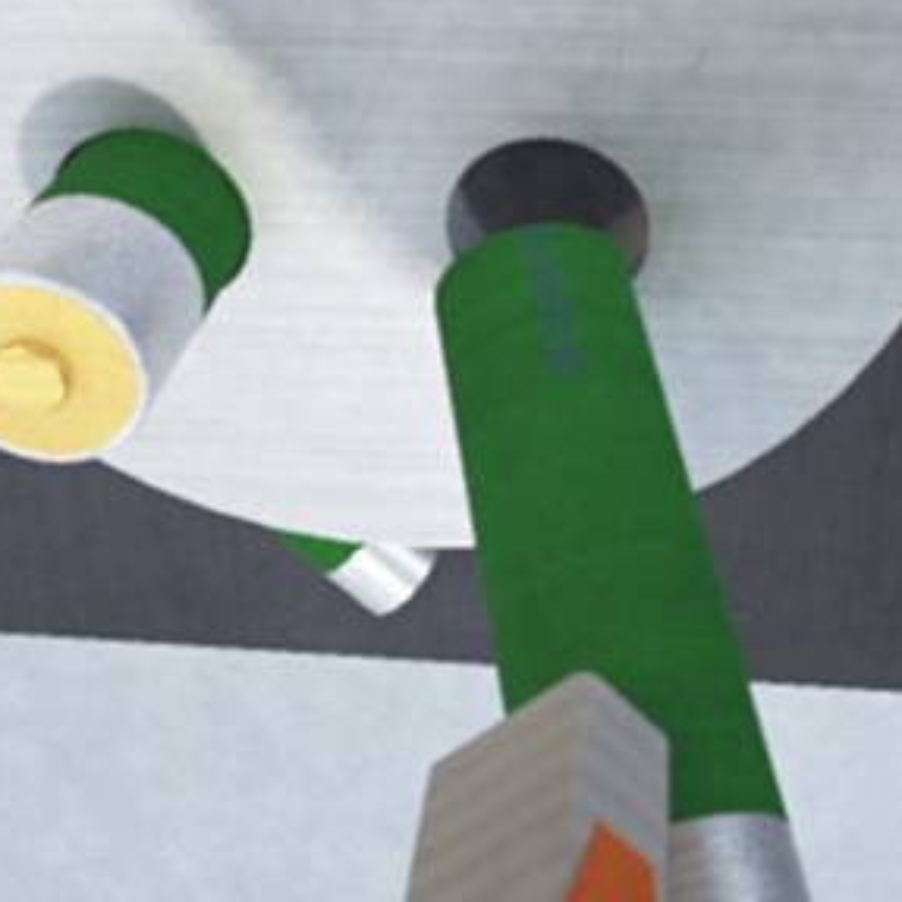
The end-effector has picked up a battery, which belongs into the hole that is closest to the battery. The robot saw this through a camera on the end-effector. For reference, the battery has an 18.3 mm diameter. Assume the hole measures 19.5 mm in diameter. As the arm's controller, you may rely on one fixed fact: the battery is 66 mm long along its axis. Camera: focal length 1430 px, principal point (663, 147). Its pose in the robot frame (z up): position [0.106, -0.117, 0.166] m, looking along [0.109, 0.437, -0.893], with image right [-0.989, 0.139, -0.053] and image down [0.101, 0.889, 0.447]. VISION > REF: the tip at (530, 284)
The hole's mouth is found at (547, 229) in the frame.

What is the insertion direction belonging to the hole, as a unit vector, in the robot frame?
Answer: [0.00, 0.00, -1.00]
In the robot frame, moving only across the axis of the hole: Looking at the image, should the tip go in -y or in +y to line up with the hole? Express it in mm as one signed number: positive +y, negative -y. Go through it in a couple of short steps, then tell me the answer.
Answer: Move right ≈ 0.3 mm, along [-0.93, 0.38, 0.00]
Move away from the camera ≈ -3.8 mm, along [0.38, 0.93, 0.00]
y: 0.3 × 0.38 + -3.8 × 0.93 = -3.4 mm
Answer: -3.4
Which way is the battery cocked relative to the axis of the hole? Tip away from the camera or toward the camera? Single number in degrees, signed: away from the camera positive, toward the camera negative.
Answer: -17
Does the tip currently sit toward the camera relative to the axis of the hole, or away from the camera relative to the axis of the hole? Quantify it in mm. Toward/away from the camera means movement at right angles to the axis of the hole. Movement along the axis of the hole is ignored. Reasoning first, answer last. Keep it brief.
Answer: Tip at (530, 284), hole at (547, 229)
Gap along the axis ≈ 4.0 mm
Pushed straight in, it lands at (536, 262)
Its miss has a component of 34.5 px away from the camera
Scale that way ≈ 9.0 px/mm
Offset = 34.5 / 9.0 = 3.8 mm
Answer: Away, 3.8 mm
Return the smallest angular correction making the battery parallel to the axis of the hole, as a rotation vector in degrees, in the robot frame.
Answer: [23, 14, 0]
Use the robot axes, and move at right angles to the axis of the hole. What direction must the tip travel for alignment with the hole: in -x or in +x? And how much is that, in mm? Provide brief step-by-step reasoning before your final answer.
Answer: Move right ≈ 0.3 mm, along [-0.93, 0.38, 0.00]
Move away from the camera ≈ -3.8 mm, along [0.38, 0.93, 0.00]
x: 0.3 × -0.93 + -3.8 × 0.38 = -1.7 mm
Answer: -x, 1.7 mm
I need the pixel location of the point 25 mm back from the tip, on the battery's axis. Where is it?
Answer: (586, 523)
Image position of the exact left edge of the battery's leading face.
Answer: (433, 290)
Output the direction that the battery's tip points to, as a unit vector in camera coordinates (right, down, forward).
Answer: [-0.24, -0.72, 0.65]
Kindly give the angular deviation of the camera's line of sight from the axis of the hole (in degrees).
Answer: 31°
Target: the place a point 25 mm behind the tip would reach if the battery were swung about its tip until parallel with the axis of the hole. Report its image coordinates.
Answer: (487, 456)
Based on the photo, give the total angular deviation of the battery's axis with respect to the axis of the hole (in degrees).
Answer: 27°
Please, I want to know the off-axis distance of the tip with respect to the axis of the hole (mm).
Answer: 3.8 mm
